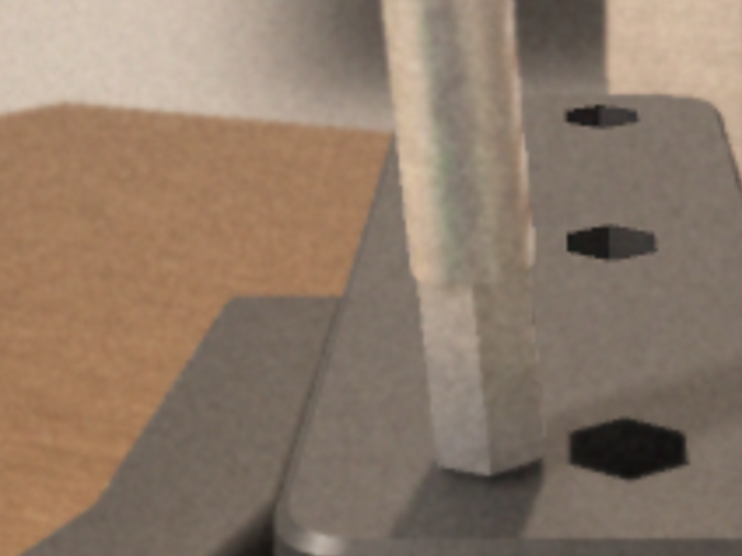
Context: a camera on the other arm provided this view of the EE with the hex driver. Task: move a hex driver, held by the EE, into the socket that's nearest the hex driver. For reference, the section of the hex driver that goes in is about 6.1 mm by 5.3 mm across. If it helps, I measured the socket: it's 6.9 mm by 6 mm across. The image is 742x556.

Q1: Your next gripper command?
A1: Tilt the hex driver's back end 5° right, pivoting on its leading end. Move the hex driver 7 mm right and 1 mm farther from the camera. Then slide it straight in.
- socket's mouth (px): [627, 448]
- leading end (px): [492, 454]
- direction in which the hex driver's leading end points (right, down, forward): [0.09, 0.98, 0.18]
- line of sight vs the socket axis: 63°
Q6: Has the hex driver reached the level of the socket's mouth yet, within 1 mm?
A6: yes
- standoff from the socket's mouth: 0 mm
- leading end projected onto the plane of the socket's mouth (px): [492, 460]
